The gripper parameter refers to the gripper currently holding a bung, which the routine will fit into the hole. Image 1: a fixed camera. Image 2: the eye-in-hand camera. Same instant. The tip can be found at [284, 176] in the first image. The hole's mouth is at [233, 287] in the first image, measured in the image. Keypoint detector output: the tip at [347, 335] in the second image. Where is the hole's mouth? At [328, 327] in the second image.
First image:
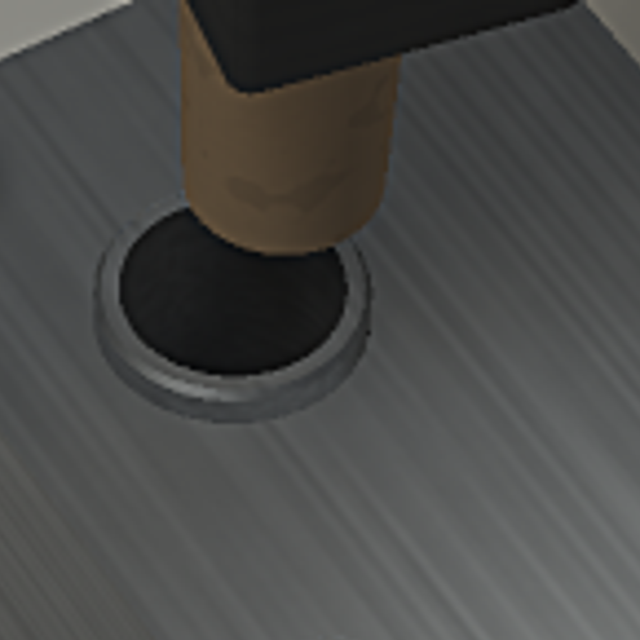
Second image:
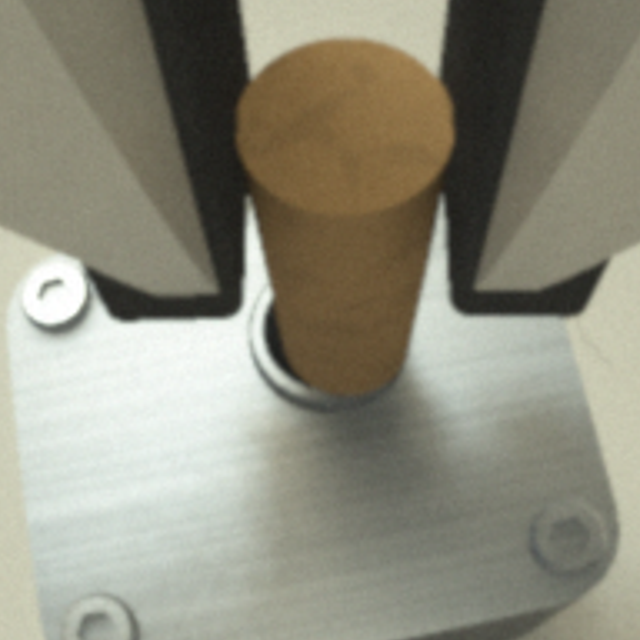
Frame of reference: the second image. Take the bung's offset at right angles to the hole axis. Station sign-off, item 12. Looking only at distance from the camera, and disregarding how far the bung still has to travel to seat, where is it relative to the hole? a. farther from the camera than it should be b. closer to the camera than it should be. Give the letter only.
b

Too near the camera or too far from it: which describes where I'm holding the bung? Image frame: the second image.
Too near the camera.
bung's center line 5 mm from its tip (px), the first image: [287, 112]
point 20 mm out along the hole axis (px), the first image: [243, 29]
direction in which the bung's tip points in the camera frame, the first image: [0.02, 0.53, 0.85]
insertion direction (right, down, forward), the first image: [0.02, 0.53, 0.85]
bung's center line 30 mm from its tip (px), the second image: [345, 140]
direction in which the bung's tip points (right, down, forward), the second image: [-0.02, 0.27, 0.96]
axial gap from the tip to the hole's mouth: 0.59 cm
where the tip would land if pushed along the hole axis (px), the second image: [347, 361]
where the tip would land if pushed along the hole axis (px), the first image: [280, 249]
